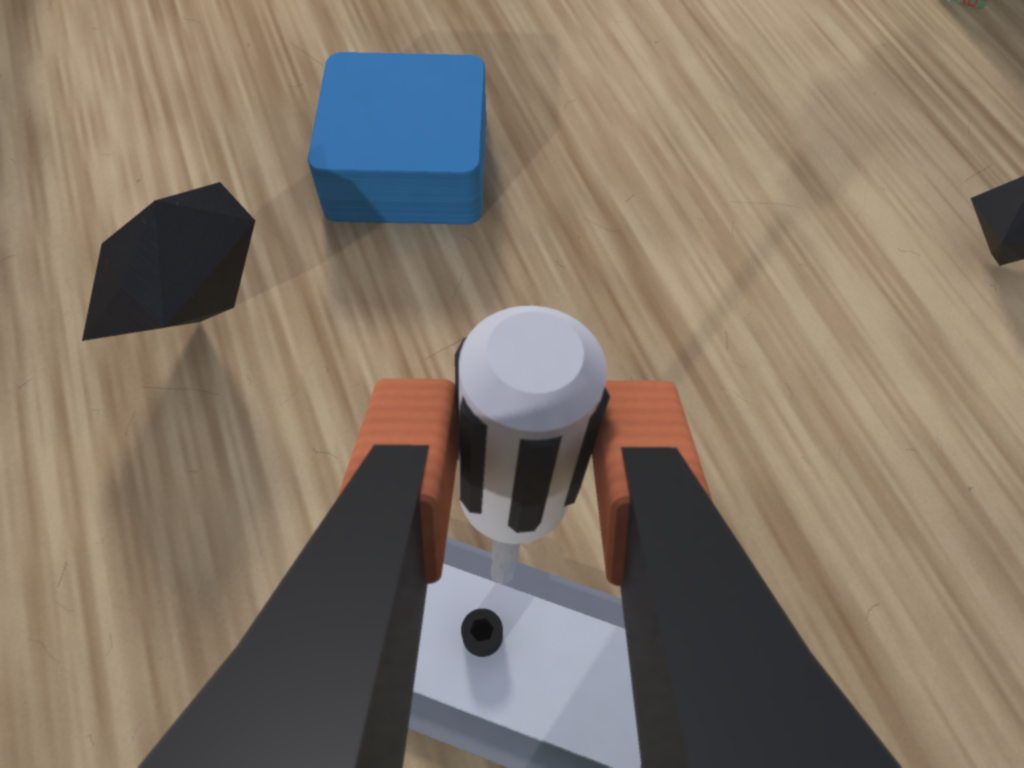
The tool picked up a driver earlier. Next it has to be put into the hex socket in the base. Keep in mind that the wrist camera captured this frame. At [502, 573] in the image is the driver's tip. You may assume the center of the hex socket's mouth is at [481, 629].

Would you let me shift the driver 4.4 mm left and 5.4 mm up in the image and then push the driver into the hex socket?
Not yet. That move goes the wrong way. Tilt the driver's upper end 3° left and 2° down in the image, pivoting on its lower end. Twist it 19° clockwise, as seen from its upper end. Shift the driver 4.4 mm left and 5.4 mm down in the image. Then guide it straight in.

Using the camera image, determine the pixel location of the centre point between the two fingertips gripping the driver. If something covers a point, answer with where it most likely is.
[525, 418]

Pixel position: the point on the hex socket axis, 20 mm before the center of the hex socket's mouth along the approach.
[479, 608]

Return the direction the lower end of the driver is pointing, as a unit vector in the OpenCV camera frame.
[-0.06, 0.51, 0.86]

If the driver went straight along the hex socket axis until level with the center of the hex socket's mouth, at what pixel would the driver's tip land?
[502, 604]

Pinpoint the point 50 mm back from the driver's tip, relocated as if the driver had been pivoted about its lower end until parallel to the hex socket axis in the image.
[500, 476]
